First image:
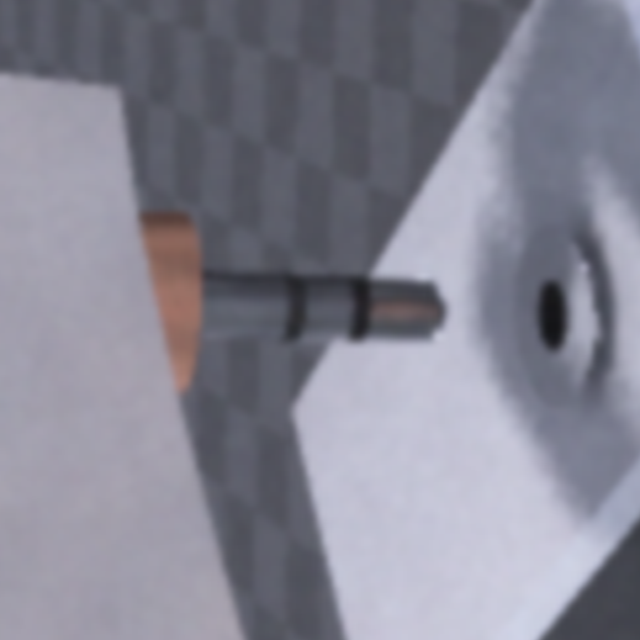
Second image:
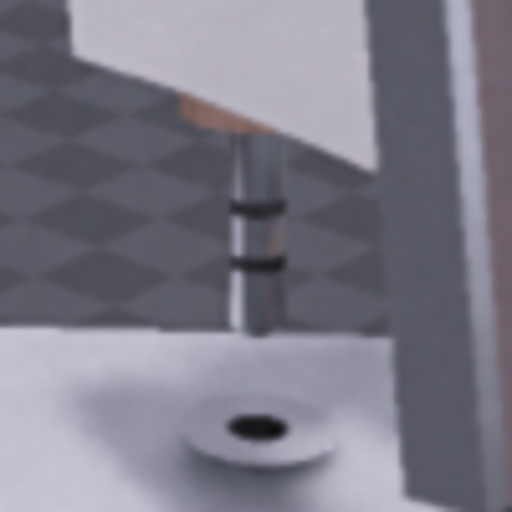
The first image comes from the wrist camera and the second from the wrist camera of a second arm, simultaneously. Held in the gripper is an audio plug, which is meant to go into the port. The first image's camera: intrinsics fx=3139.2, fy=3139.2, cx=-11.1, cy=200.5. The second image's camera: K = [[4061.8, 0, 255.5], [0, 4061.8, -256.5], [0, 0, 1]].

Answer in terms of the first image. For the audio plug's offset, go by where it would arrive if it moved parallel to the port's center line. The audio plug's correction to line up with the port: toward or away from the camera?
Toward
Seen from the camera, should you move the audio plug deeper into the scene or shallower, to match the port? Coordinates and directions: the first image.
Shallower
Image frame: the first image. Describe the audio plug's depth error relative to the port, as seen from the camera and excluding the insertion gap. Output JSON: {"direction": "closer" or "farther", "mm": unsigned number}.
{"direction": "farther", "mm": 1}
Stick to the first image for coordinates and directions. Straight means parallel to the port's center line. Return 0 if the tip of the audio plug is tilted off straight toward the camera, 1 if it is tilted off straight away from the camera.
0
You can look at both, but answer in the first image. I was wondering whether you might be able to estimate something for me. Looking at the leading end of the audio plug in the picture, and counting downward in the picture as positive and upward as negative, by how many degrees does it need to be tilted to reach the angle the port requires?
-4°
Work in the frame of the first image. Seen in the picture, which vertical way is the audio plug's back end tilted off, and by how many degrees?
Up, 4°
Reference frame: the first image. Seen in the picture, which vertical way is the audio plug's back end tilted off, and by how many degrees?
Up, 4°
